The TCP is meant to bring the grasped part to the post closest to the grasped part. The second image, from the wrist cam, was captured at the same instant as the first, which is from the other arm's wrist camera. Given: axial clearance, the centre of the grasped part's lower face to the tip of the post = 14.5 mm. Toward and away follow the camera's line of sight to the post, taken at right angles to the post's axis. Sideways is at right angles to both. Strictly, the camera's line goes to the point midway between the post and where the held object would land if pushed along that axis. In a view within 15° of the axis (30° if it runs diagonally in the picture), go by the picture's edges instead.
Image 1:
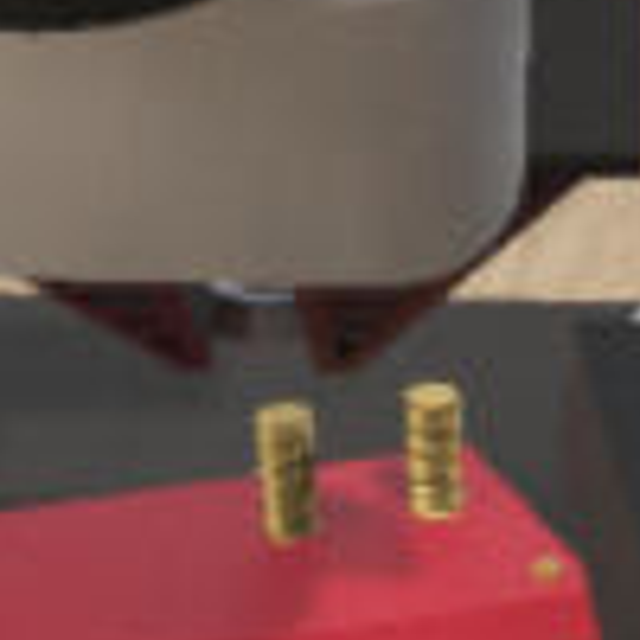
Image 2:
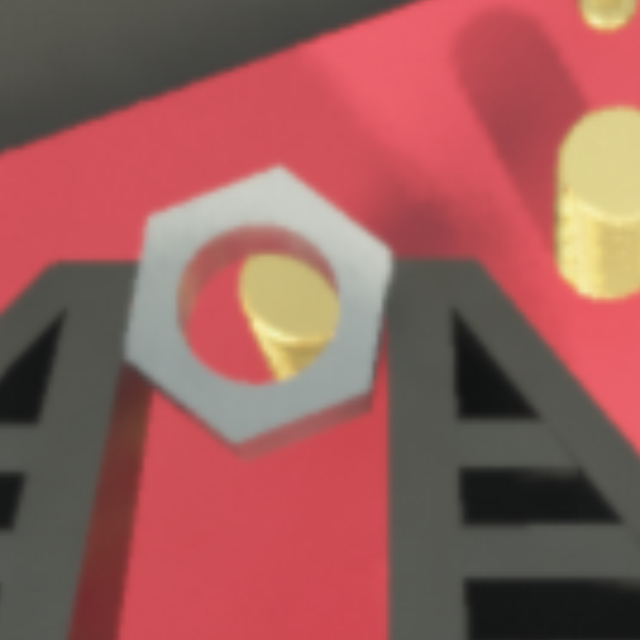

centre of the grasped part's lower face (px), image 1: [268, 331]
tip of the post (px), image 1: [284, 413]
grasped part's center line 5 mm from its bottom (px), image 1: [267, 296]
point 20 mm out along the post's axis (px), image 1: [275, 277]
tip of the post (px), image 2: [301, 282]
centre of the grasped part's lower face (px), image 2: [266, 330]
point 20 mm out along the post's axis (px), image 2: [266, 176]
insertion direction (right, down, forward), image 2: [0.04, 0.31, 0.95]
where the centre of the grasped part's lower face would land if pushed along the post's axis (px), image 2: [292, 391]
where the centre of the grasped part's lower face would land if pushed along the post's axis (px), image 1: [274, 431]
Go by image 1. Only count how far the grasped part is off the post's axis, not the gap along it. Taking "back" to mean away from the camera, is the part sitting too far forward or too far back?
too far forward
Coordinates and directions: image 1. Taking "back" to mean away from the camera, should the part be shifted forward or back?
back
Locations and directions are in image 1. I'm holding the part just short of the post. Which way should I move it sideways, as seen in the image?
Right.
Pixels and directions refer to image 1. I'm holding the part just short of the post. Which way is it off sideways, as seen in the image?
Left.
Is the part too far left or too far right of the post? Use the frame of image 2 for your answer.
left
